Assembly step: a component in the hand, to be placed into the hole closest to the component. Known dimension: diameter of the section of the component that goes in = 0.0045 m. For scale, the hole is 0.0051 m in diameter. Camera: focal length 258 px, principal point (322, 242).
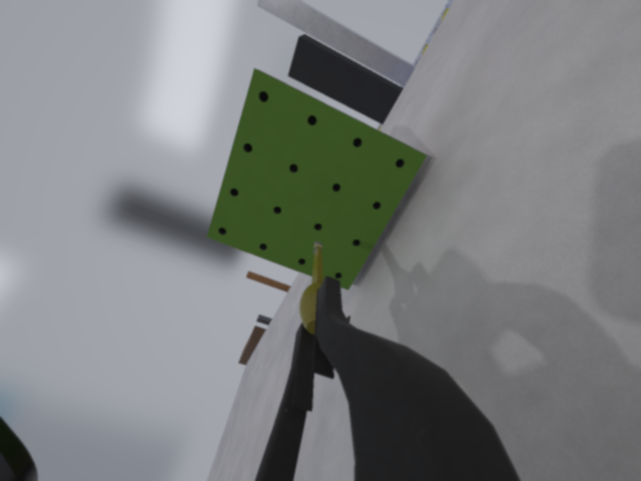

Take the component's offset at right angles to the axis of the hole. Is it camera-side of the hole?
No.

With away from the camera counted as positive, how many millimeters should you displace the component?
-3.6 mm

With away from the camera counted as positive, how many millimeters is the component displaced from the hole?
3.6 mm
